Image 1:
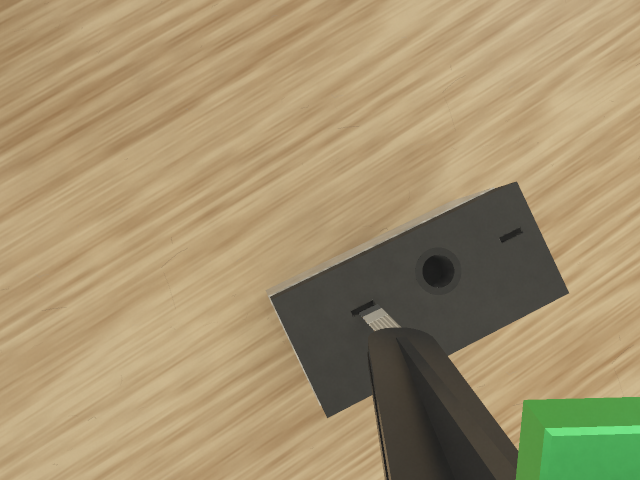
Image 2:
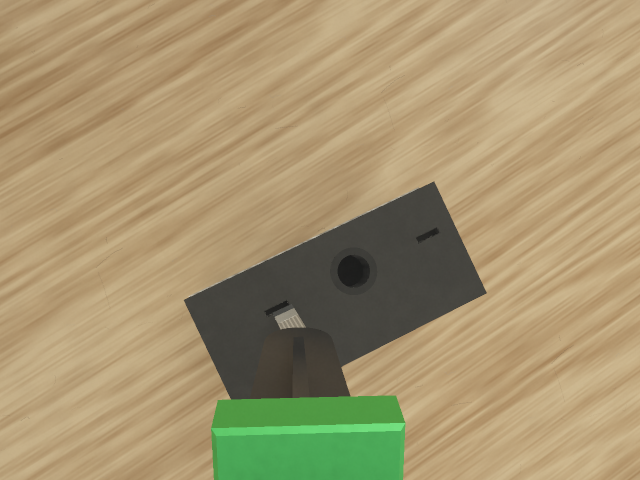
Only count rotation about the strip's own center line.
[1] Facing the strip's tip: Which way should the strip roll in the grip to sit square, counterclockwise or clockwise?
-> counterclockwise

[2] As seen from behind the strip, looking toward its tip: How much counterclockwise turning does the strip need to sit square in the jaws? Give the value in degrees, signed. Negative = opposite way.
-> -20.7

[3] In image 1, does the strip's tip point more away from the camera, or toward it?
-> away

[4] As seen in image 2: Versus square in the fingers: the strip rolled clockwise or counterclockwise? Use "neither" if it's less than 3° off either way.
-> counterclockwise
